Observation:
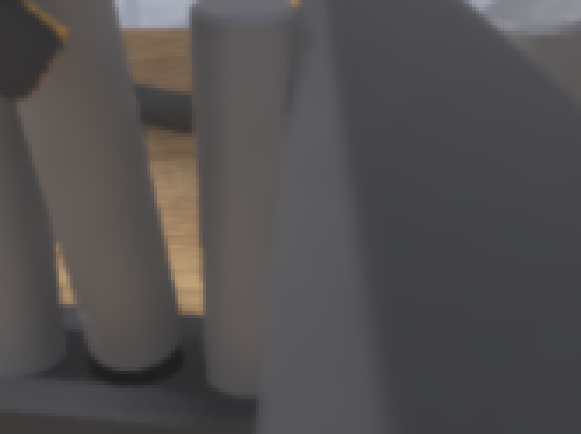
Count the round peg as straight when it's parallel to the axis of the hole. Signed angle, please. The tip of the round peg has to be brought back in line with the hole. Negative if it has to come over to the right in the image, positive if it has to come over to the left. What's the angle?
6°
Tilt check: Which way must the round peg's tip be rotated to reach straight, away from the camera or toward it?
The tip must be rotated 20° toward the camera.
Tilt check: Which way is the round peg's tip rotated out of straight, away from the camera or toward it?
The tip is rotated 20° away from the camera.
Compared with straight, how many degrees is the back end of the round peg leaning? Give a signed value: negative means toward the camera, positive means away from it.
-20°
